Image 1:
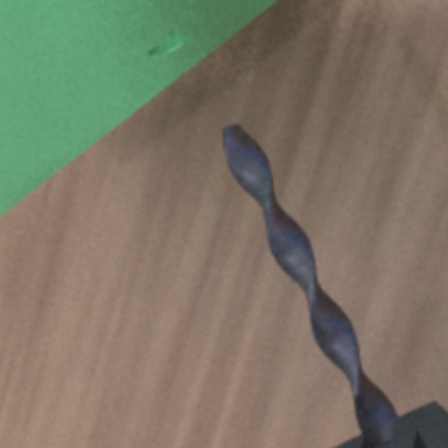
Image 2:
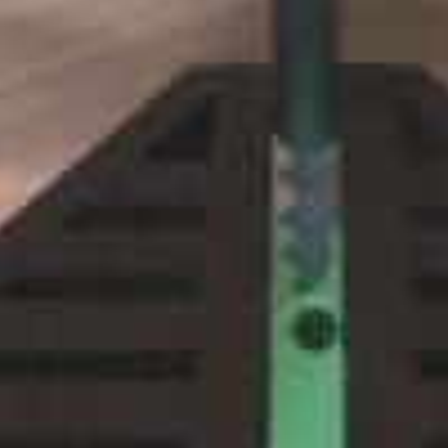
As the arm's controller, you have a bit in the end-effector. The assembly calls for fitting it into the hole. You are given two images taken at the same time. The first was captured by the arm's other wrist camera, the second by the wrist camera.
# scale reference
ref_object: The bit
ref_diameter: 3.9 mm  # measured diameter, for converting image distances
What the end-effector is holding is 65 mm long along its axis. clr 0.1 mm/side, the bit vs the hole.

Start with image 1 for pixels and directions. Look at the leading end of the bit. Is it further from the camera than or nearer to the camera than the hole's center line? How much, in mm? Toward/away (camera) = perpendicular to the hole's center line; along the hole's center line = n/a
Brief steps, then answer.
Image 1: leading end at (230, 127), hole at (169, 45)
Image 2: leading end at (306, 273), hole at (315, 326)
Let g be the gap along the axis, d the offset away from image 1's camera, and s the offset to the right in image 1
s ≈ 1.0 mm
In image 1 it looks 10.5 mm out along the axis: 0.95 g + 0.31 d = 10.5
In image 2 it looks 0.7 mm across the axis (right is positive): 0.8 d - 0.6 s = 0.7
Solving: g = 10.5 mm, d = 1.6 mm
=> further, 1.6 mm
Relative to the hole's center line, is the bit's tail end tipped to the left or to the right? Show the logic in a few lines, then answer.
Leading end at (230, 127)
30 mm back along its center line: (361, 387)
If it were straight, that would be at (380, 377)
The difference has a component of 21.1 px to the left
At about 10.61 px/mm, that's 21.1 / 10.61 = 2.0 mm
Its tail end leans asin(2.0 / 30) = 4° that way, so its leading end points to the right
=> left
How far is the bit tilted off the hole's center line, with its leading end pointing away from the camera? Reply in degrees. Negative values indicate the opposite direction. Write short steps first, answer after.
If it were straight, the bit would be seen about 79° from end-on
It's seen about 81° from end-on
Its tail end leans 81 - 79 = 2° further from the camera, so its leading end points nearer to the camera
=> -2
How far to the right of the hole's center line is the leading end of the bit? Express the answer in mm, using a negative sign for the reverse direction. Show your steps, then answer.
Leading end at (230, 127), hole at (169, 45)
Gap along the axis ≈ 10.5 mm
Pushed straight in, it lands at (181, 44)
Its miss has a component of 10.3 px to the right
Scale that way ≈ 10.13 px/mm
Offset = 10.3 / 10.13 = 1.0 mm
=> +1.0
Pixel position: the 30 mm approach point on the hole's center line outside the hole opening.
(317, 294)
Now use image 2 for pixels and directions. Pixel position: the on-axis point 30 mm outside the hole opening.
(281, 231)
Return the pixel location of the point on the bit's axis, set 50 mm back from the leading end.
(305, 36)
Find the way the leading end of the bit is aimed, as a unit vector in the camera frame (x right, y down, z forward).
[0.03, 0.33, 0.94]
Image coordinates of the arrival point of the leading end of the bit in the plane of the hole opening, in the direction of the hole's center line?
(316, 304)
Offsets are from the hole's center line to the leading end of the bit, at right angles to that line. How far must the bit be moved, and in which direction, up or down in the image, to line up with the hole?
2.0 mm down
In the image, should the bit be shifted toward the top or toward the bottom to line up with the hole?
Toward the bottom
